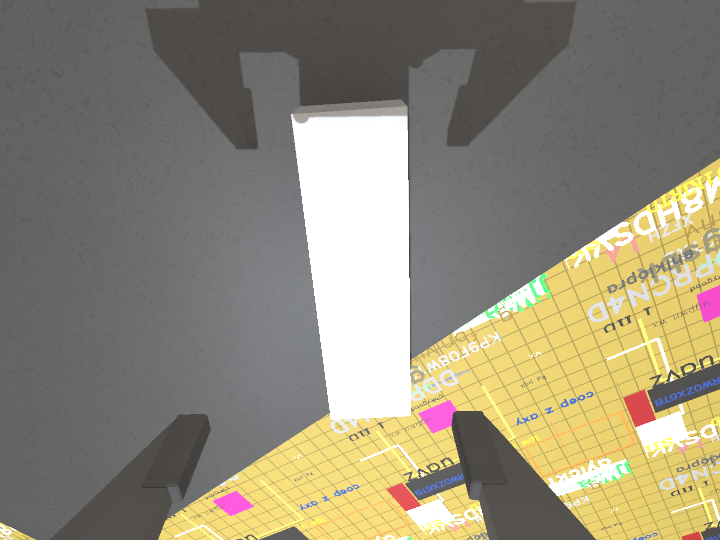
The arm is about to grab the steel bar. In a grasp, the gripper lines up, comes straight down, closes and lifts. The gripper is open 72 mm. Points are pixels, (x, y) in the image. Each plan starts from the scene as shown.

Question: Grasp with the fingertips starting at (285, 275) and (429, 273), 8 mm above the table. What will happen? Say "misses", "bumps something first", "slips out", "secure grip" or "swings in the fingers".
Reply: secure grip

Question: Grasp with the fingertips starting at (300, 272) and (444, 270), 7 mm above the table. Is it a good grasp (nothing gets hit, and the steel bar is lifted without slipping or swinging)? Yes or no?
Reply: Yes

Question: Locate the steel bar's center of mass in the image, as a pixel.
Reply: (361, 279)

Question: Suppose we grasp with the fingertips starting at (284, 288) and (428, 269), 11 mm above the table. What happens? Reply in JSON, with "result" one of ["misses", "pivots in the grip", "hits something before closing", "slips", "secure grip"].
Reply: {"result": "secure grip"}

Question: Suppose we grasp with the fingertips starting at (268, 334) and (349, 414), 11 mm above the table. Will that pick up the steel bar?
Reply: No

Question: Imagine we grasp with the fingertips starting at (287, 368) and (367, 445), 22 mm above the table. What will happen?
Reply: It slips out as the fingers close.

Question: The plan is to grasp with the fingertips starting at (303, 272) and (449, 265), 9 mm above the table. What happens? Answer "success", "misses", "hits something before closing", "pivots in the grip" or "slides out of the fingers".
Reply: success

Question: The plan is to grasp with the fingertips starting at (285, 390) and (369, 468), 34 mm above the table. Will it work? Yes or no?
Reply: No

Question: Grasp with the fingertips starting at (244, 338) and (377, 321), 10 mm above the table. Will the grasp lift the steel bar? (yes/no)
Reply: no

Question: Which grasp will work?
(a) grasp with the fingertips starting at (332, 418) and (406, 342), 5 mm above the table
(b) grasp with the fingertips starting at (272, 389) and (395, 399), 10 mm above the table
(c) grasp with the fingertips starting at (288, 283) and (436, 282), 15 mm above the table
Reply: (c)
